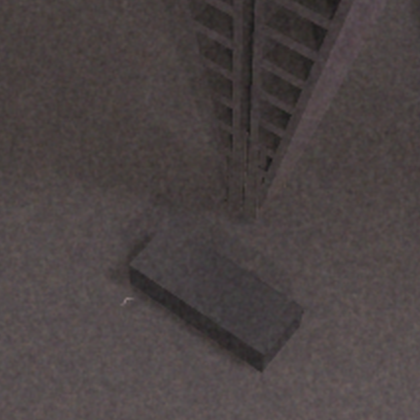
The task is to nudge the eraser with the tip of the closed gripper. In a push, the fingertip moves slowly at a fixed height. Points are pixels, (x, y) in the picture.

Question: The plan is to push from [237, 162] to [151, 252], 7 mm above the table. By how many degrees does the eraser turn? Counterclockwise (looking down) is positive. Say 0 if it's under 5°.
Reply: 31
